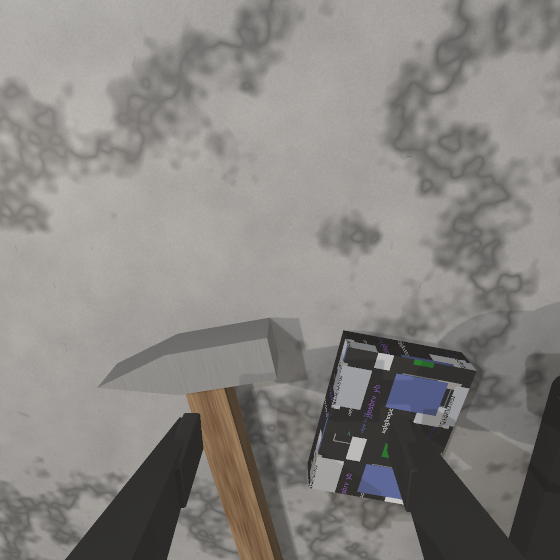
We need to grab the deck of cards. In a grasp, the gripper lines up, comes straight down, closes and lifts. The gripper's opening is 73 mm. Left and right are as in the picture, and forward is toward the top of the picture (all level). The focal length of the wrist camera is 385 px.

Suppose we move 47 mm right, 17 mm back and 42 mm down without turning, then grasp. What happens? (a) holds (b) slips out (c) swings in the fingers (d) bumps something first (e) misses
a
